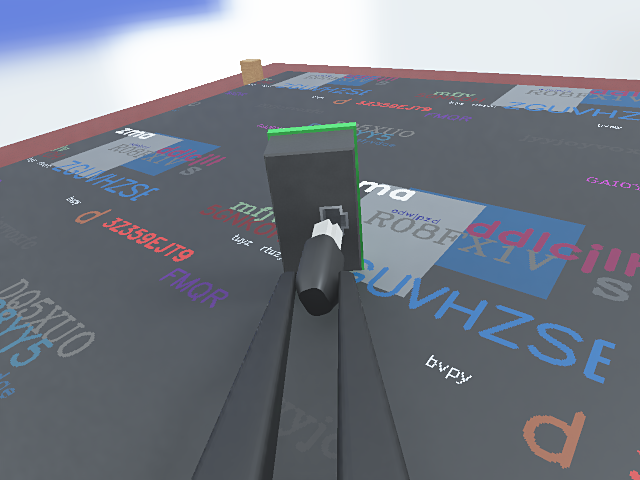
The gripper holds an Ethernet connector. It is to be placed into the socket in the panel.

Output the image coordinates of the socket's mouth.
[332, 221]

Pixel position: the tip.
[328, 232]

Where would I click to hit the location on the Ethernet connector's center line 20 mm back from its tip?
[323, 259]

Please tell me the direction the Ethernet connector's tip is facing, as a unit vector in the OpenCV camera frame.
[0.11, -0.53, 0.84]

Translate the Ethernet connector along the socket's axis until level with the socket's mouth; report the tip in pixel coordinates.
[328, 223]

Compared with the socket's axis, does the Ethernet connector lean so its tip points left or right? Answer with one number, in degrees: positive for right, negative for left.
4

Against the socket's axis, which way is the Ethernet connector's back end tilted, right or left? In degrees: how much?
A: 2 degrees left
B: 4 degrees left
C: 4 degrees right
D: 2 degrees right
B

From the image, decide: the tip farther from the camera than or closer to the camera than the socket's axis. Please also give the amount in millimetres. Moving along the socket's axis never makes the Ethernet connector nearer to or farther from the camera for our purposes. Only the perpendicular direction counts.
1.2 mm farther

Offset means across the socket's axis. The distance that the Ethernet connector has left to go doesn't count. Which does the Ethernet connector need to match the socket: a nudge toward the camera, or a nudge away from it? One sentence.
It needs a nudge toward the camera.

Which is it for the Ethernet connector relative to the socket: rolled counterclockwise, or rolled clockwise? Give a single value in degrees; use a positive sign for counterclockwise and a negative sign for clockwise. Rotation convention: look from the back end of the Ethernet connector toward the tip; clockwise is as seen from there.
22

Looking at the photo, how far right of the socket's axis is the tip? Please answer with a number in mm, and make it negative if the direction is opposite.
-1.4

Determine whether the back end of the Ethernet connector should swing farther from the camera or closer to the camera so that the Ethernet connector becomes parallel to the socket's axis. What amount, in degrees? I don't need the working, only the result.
0 degrees

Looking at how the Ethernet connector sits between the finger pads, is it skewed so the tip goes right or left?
right
